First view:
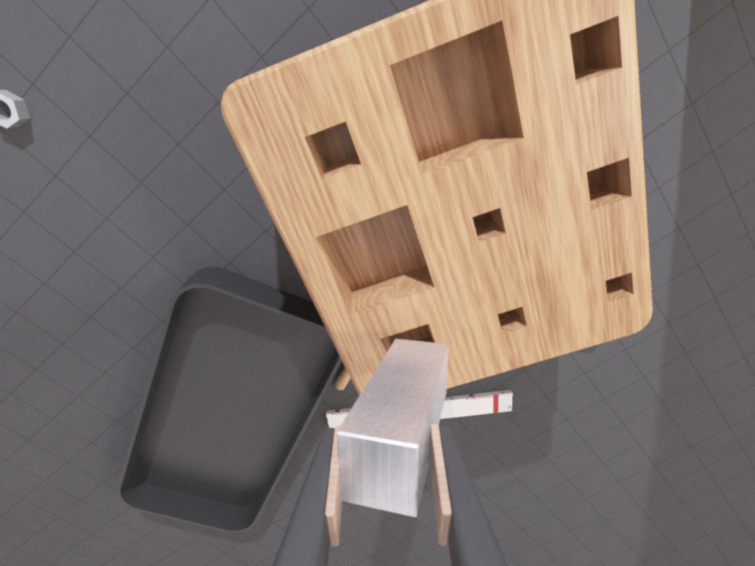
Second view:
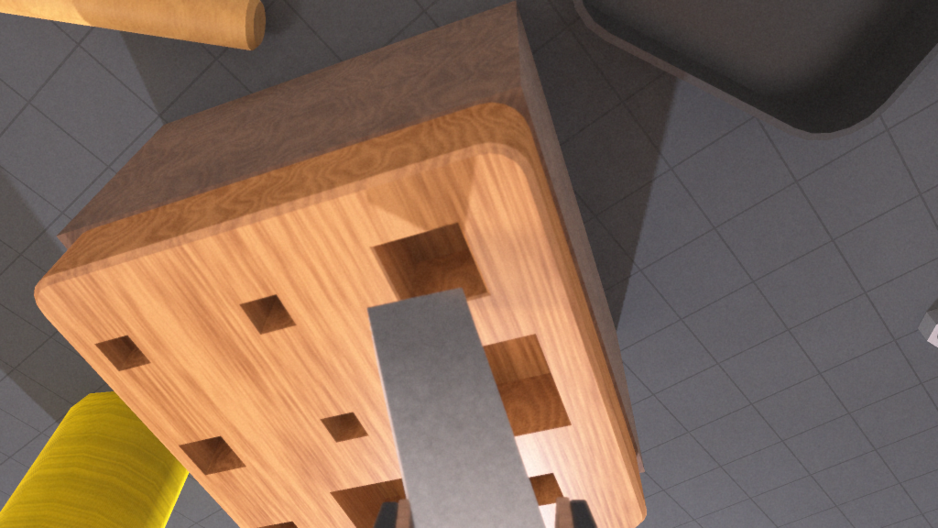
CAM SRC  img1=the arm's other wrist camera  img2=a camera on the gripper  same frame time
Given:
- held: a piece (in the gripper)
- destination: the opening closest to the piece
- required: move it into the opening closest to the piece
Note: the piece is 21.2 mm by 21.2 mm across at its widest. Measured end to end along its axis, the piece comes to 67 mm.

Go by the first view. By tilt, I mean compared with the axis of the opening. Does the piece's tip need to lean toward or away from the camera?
It needs to lean toward the camera.
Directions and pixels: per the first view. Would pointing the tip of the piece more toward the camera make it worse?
No
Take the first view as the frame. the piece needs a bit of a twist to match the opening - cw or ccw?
ccw
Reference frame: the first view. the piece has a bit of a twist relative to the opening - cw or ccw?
cw
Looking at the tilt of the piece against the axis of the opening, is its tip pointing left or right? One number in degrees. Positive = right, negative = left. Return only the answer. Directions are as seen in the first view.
15
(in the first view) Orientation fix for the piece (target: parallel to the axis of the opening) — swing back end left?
no
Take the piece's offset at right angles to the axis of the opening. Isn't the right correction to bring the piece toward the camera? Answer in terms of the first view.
No
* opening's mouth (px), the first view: (411, 351)
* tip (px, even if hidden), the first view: (421, 365)
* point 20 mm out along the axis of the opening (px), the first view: (416, 381)
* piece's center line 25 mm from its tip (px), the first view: (408, 395)
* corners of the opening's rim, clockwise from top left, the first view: (380, 339), (428, 324), (441, 363), (396, 376)
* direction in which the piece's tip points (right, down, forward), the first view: [0.27, -0.24, 0.93]
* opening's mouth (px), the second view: (431, 271)
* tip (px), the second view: (417, 325)
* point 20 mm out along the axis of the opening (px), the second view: (423, 325)
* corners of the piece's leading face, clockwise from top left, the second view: (368, 307), (459, 287), (460, 341), (378, 359)
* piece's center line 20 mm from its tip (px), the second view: (437, 398)
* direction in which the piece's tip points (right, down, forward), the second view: [-0.27, -0.72, 0.64]
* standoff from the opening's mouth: 15 mm
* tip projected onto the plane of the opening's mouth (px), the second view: (423, 284)
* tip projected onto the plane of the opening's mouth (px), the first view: (416, 343)
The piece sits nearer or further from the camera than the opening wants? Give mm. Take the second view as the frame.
Further, 4 mm.
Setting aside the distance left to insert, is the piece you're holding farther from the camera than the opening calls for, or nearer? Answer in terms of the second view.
Farther
